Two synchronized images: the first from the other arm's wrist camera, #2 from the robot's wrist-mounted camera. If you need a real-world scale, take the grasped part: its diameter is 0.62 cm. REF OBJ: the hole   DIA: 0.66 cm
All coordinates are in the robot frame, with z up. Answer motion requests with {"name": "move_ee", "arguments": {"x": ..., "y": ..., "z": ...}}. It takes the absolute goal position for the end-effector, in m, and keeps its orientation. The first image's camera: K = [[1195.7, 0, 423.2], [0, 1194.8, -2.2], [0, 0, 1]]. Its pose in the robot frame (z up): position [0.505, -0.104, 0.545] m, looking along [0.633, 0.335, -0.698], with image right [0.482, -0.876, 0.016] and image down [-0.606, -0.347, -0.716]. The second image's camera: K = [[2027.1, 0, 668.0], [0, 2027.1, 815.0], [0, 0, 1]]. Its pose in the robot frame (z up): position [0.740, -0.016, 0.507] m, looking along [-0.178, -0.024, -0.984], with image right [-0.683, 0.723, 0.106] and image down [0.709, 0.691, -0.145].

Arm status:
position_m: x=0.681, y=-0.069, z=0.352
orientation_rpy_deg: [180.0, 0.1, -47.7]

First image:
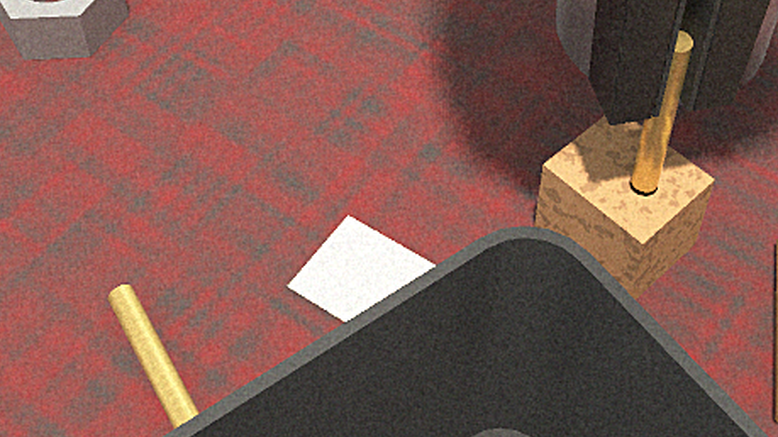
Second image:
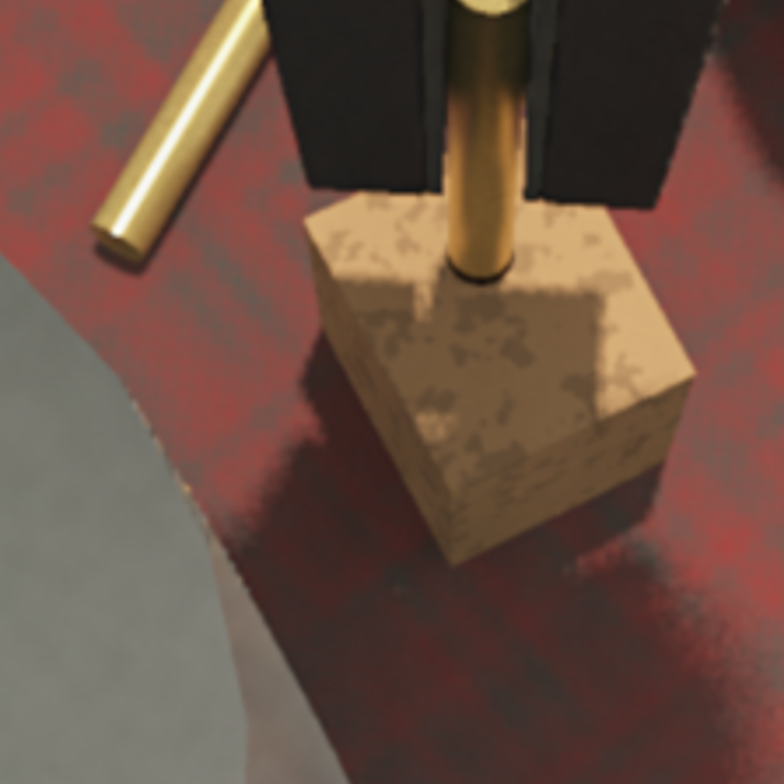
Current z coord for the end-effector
0.352
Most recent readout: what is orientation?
[180.0, 0.1, -47.7]
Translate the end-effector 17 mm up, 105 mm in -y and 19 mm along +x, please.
{"name": "move_ee", "arguments": {"x": 0.700, "y": -0.174, "z": 0.369}}
